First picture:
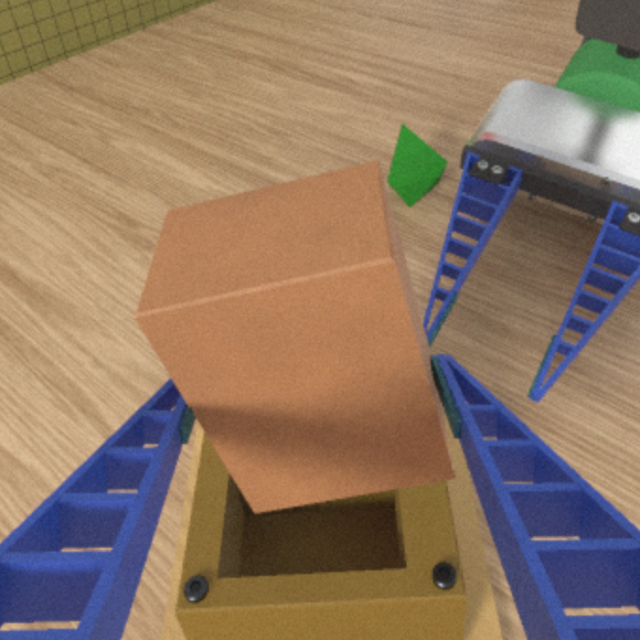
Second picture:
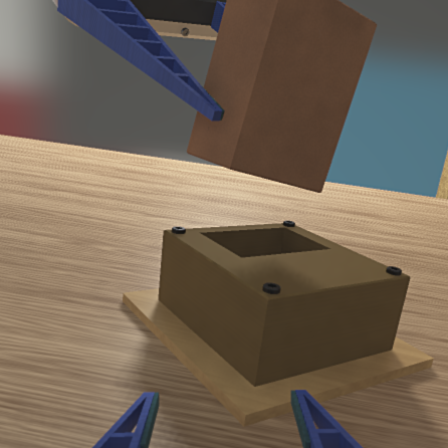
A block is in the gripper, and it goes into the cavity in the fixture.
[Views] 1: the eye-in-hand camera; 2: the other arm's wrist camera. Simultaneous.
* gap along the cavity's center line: 34.1 mm
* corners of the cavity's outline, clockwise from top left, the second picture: (199, 232), (284, 227), (331, 248), (241, 257)
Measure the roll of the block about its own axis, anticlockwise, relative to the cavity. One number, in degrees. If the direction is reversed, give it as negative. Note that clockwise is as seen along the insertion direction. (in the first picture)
0
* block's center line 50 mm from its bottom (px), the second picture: (287, 62)
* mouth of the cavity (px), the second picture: (265, 240)
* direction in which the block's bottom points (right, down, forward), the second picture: [-0.28, 0.93, 0.23]
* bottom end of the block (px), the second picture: (254, 173)
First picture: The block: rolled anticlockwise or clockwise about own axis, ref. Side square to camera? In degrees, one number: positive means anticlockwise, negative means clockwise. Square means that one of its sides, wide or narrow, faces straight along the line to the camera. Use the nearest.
-17
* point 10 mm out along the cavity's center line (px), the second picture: (268, 221)
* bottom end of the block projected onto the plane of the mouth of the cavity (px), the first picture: (355, 503)
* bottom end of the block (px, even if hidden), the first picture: (350, 436)
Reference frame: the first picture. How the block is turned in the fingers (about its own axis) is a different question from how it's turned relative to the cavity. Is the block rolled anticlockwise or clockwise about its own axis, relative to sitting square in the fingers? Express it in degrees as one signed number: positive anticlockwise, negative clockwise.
0
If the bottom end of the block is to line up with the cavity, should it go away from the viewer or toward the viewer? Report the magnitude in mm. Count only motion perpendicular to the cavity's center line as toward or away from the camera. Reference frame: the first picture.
toward, 0.5 mm
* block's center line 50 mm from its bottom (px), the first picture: (300, 314)
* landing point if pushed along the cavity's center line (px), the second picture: (244, 243)
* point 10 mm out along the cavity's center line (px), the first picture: (309, 492)
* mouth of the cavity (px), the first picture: (311, 510)
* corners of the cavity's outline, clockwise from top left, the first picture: (230, 461), (394, 452), (406, 568), (216, 578)
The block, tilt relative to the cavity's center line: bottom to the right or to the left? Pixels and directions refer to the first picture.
right
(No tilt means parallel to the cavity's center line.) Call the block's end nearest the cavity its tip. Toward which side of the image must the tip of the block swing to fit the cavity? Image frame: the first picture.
Left
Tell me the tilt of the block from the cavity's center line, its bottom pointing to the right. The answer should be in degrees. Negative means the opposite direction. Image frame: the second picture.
-9
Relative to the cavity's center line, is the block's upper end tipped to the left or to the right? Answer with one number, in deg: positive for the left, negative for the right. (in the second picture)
-9
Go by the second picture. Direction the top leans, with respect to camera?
Away from the camera.
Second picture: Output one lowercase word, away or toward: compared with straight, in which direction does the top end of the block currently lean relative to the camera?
away
